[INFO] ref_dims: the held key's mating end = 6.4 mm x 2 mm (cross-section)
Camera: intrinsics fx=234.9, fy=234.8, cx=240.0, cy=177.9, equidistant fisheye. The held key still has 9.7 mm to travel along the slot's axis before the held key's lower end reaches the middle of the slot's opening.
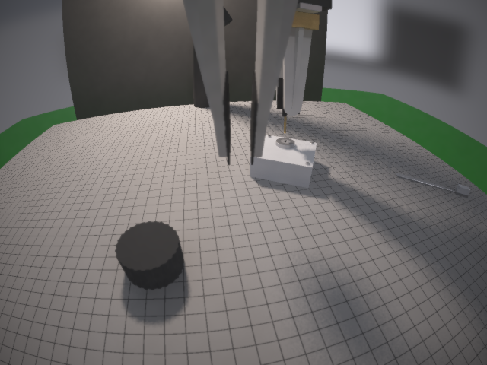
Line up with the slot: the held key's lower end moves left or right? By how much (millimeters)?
1.6 mm right
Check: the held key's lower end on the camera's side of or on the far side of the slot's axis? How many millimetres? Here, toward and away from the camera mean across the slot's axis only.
Unclear from this view: somewhere between 1.0 mm to the camera's side and 13.0 mm to the far side. A closer look or another angle would help.
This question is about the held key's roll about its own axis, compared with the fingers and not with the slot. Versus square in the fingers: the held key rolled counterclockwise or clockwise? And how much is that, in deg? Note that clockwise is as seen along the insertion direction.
Hard to tell from this view: probably between 62° clockwise and 27° counterclockwise. I'd look again from closer, or from another side.
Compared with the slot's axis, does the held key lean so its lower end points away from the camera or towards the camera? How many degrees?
Unclear from this view: probably between 10° towards and 23° away. I'd look again from closer, or from another side.
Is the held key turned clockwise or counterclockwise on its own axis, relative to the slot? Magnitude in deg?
Can't tell exactly from this view: somewhere between 64° clockwise and 25° counterclockwise. I'd look again from closer, or from another side.
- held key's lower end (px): (285, 133)
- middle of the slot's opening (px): (285, 141)
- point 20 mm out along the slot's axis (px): (286, 126)
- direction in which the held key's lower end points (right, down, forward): [0.04, 0.86, 0.51]
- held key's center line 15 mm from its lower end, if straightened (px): (286, 121)
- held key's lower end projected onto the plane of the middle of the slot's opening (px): (284, 140)
